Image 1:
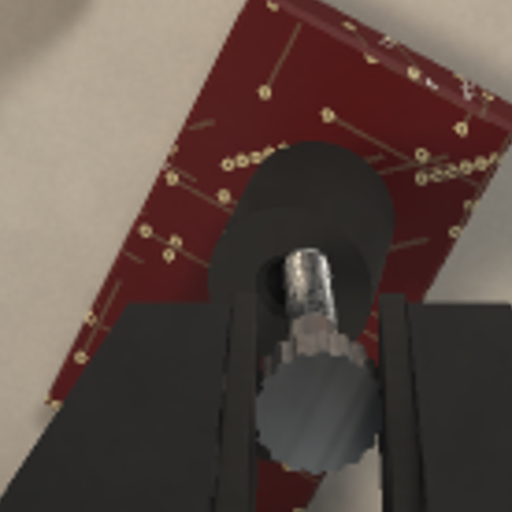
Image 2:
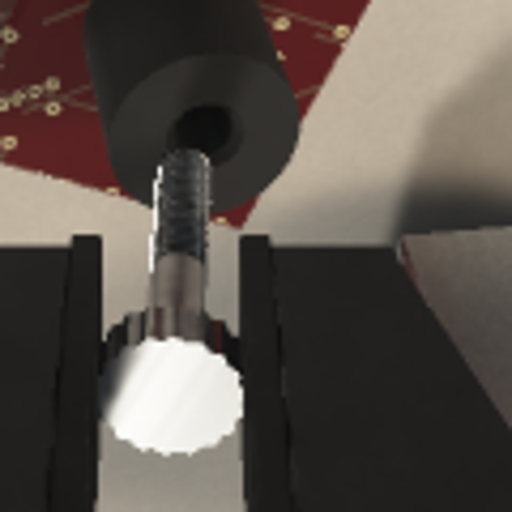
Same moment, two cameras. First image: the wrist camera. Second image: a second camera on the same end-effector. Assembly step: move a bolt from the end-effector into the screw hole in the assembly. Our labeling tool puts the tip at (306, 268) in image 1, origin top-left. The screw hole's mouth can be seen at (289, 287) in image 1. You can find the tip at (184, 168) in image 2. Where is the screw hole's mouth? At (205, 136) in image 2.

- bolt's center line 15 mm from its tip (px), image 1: (315, 364)
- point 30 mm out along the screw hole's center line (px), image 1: (200, 511)
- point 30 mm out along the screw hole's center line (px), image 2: (307, 464)
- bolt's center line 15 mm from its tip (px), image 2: (175, 321)
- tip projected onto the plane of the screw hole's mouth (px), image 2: (183, 163)
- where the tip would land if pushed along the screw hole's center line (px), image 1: (307, 265)
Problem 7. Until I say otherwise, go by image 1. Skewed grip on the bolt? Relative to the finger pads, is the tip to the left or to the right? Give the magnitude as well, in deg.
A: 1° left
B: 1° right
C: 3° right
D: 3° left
D
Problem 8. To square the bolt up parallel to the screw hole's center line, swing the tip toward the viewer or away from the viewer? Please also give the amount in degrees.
5° toward
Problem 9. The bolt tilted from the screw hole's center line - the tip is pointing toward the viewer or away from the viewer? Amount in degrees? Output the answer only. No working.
5° away
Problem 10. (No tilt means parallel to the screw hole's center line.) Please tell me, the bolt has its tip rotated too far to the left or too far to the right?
Too far to the left.
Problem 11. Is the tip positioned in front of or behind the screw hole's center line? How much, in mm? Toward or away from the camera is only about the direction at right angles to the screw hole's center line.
2.6 mm in front
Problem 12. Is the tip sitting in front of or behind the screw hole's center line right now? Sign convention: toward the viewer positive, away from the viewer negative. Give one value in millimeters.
2.6
